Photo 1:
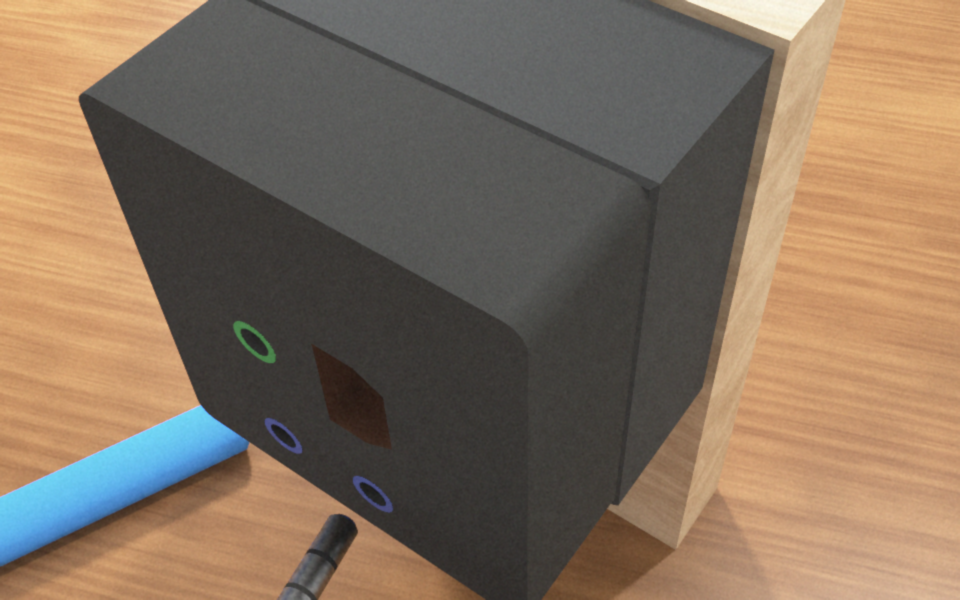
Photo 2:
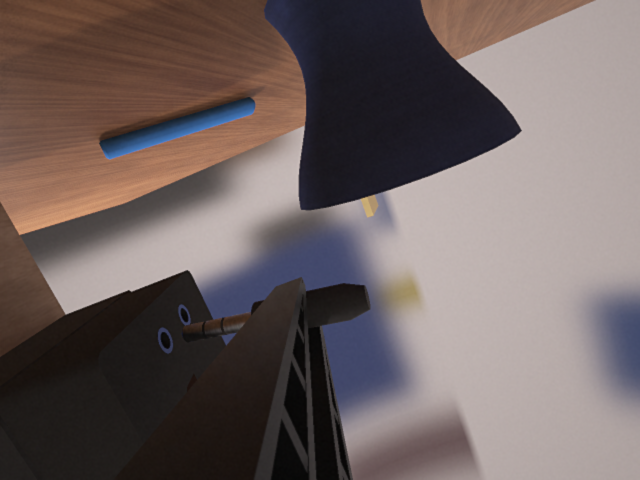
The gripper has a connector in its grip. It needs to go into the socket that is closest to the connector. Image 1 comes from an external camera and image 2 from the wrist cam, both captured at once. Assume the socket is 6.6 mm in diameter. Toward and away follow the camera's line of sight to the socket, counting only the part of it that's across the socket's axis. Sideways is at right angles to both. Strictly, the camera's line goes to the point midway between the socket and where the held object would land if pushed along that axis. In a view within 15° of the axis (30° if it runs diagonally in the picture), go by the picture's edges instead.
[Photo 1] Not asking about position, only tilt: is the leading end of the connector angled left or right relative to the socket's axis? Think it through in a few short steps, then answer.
Leading end at (345, 521)
10 mm back along its center line: (319, 564)
If it were straight, that would be at (310, 561)
The difference has a component of 8.2 px right
At about 5.44 px/mm, that's 8.2 / 5.44 = 1.5 mm
Its tail end leans asin(1.5 / 10) = 9° that way, so its leading end points left
Final answer: Left

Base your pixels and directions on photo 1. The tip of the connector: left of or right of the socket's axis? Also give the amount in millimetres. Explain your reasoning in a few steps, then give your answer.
Leading end at (345, 521), socket at (372, 494)
Gap along the axis ≈ 7.7 mm
Pushed straight in, it lands at (371, 491)
Its miss has a component of 2.7 px left
Scale that way ≈ 5.21 px/mm
Offset = 2.7 / 5.21 = 0.5 mm
Final answer: 0.5 mm left

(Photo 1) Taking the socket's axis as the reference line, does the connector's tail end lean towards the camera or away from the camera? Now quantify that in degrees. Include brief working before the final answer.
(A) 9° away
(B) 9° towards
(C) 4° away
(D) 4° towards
Leading end at (345, 521)
10 mm back along its center line: (319, 564)
If it were straight, that would be at (310, 561)
The difference has a component of 2.3 px towards the camera
At about 1.42 px/mm, that's 2.3 / 1.42 = 1.6 mm
Its tail end leans asin(1.6 / 10) = 9° that way, so its leading end points away from the camera
Final answer: B

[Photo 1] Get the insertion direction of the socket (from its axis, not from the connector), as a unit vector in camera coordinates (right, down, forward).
[0.58, -0.64, 0.49]

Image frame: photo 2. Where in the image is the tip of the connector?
(185, 334)

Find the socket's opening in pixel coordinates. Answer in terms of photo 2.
(165, 340)

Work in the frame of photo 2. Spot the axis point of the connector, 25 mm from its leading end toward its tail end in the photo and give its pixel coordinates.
(246, 321)

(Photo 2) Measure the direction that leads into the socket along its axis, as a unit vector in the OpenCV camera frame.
[-0.93, 0.36, 0.03]

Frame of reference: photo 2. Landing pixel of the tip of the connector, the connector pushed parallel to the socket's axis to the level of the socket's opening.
(166, 341)

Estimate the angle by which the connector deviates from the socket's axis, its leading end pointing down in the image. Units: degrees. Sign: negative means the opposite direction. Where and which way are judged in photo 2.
-8

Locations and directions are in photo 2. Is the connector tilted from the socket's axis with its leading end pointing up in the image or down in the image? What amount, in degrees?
8° up

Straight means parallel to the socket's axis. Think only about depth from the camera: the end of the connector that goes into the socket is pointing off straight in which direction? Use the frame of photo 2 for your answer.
Away from the camera

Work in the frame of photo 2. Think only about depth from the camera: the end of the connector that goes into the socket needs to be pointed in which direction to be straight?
Toward the camera
